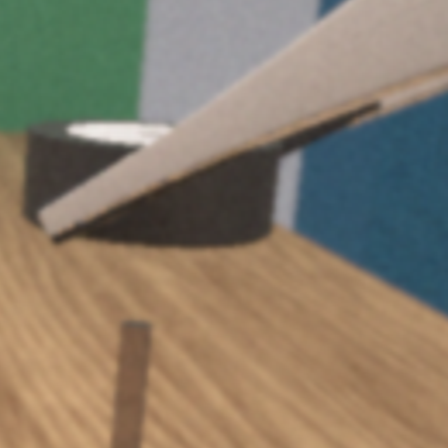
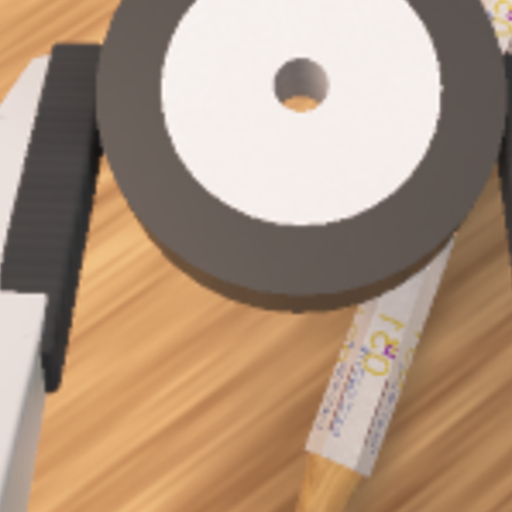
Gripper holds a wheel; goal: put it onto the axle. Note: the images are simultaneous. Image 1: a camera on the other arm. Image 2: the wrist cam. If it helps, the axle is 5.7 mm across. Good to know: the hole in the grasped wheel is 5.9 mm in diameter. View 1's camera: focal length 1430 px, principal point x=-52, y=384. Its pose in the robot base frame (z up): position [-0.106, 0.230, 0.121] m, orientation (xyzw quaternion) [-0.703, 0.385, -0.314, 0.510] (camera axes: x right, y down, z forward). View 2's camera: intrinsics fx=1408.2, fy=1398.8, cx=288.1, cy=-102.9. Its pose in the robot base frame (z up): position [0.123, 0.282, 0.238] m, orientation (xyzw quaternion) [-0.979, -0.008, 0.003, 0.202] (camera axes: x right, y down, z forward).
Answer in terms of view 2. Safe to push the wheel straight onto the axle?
Yes. It's lined up and straight, so push it straight on.
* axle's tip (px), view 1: x=136, y=323
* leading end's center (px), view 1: x=145, y=225
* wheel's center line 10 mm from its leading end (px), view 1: x=150, y=167
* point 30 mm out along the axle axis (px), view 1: x=151, y=152
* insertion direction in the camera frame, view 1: [-0.05, 0.96, 0.28]
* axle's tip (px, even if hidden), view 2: x=299, y=155
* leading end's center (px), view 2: x=300, y=121
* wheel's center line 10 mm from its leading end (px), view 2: x=300, y=98
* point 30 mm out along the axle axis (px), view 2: x=300, y=92
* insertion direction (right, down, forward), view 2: [0.00, 0.39, 0.92]
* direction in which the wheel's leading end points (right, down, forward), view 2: [0.00, 0.39, 0.92]
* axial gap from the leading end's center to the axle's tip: 17.5 mm
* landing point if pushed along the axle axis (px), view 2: x=299, y=155
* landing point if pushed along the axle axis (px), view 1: x=136, y=323
